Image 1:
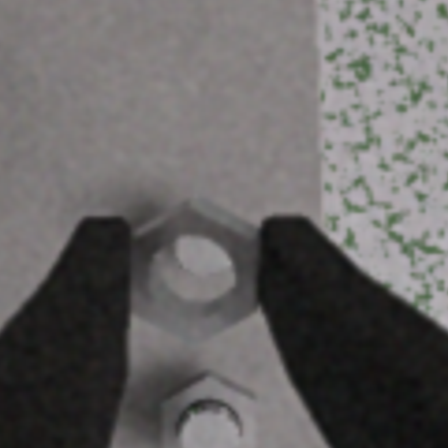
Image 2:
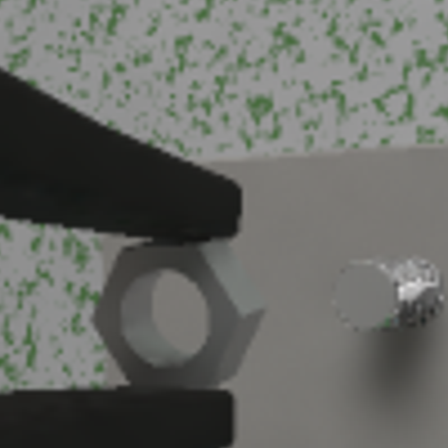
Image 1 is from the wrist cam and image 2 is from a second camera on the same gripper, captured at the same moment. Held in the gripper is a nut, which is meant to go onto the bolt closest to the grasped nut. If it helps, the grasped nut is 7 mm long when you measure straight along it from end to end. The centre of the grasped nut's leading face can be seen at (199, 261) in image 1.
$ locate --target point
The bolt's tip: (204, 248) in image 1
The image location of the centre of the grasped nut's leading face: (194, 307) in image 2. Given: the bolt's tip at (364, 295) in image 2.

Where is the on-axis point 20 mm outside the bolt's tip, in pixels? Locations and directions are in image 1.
(202, 262)
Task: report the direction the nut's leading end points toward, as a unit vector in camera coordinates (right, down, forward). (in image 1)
[0.16, -0.02, 0.99]
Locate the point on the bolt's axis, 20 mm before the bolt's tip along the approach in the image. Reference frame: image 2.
(274, 301)
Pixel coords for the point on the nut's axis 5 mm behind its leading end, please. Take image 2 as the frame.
(172, 315)
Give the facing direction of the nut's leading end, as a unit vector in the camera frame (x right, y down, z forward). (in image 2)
[0.42, -0.11, 0.90]
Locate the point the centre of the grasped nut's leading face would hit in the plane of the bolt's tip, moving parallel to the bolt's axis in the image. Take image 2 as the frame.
(353, 296)
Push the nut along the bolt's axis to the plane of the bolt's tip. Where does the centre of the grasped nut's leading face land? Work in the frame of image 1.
(203, 238)
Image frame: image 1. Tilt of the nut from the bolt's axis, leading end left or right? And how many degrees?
Right, 6°
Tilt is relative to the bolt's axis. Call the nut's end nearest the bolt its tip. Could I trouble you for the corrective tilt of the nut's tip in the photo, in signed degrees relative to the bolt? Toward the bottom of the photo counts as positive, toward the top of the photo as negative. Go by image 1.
+9°
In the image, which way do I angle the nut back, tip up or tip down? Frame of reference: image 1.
Tip down
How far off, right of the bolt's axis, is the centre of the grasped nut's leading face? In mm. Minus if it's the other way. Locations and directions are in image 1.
-0.1
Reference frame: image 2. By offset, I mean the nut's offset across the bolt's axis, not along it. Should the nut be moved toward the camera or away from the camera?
toward the camera
